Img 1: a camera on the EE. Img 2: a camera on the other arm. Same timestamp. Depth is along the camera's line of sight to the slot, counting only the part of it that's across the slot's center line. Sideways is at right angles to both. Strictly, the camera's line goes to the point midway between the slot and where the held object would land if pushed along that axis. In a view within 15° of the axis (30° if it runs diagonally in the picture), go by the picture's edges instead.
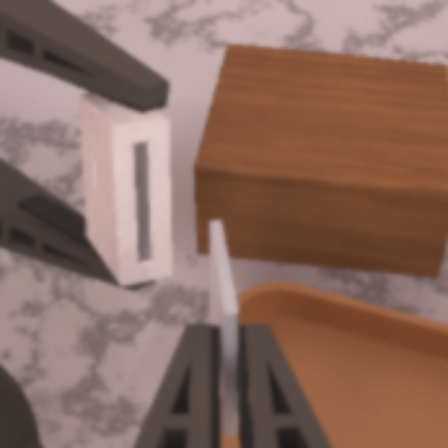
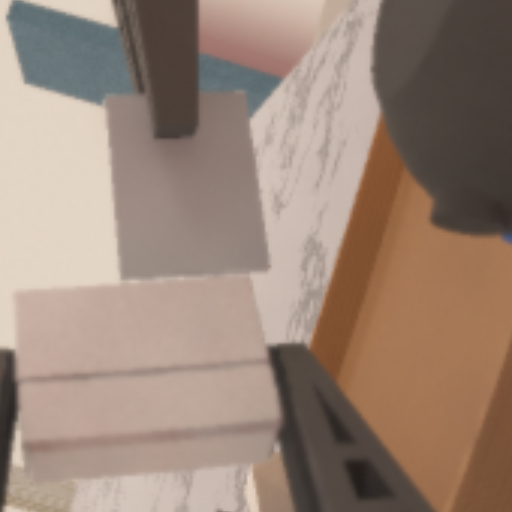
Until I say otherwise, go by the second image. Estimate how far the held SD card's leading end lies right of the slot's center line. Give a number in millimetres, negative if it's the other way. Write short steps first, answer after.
Leading end at x=195, y=275, slot at x=131, y=306
Gap along the axis ≈ 11.9 mm
Pushed straight in, it lands at x=207, y=337
Its miss has a component of 70.0 px right
Scale that way ≈ 6.88 px/mm
Offset = 70.0 / 6.88 = 10.2 mm
Final answer: 10.2
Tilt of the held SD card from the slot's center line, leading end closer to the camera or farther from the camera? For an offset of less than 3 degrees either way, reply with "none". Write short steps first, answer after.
Leading end at x=195, y=275
20 mm back along its center line: x=182, y=159
If it were straight, that would be at x=177, y=182
The difference has a component of 26.7 px closer to the camera
At about 4.03 px/mm, that's 26.7 / 4.03 = 6.6 mm
Its rear end leans asin(6.6 / 20) = 19° that way, so its leading end points farther from the camera
Final answer: Farther
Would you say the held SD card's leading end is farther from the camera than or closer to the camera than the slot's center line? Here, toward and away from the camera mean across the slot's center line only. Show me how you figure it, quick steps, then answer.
The second image: leading end at x=195, y=275, slot at x=131, y=306
The first image: leading end at x=215, y=278, slot at x=143, y=204
Let g be the gap along the axis, d the offset away from the second image's camera, and s the offset to the right in the second image
s ≈ 10.2 mm
In the second image it looks 3.4 mm out along the axis: 0.82 g - 0.57 d + 0.03 s = 3.4
In the first image it looks 19.2 mm out along the axis: 0.5 g + 0.62 d + 0.6 s = 19.2
Solving: g = 11.8 mm, d = 11.6 mm
Final answer: Farther
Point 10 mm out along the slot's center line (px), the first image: x=162, y=225
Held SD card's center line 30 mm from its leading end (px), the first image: x=229, y=371
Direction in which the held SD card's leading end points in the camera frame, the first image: [-0.14, -0.42, 0.90]
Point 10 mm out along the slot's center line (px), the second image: x=123, y=251
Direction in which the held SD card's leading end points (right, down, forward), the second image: [0.10, 0.93, -0.36]
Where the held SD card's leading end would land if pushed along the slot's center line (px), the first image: x=190, y=251
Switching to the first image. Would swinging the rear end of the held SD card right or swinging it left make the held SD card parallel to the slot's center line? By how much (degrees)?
Right, 16 degrees
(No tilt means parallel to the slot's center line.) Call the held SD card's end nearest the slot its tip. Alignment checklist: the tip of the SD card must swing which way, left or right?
left
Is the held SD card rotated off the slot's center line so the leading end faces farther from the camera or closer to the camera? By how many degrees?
Farther, 12 degrees
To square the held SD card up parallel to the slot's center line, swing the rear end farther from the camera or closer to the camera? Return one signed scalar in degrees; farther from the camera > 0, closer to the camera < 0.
12
